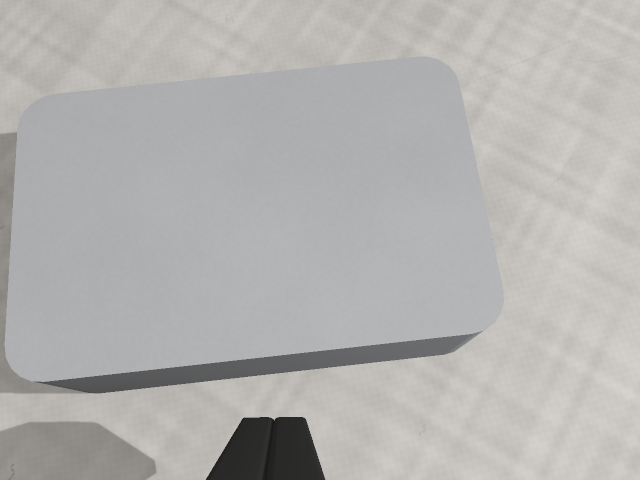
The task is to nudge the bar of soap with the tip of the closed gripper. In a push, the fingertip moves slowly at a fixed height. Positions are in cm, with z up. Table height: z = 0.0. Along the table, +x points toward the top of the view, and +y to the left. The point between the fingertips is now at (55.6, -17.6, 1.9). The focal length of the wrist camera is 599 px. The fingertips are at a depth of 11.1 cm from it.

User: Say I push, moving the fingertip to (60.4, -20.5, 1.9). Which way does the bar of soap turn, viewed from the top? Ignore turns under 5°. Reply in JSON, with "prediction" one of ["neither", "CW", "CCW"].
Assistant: {"prediction": "CCW"}

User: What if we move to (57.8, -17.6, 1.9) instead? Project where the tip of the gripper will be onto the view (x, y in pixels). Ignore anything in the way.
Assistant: (278, 323)
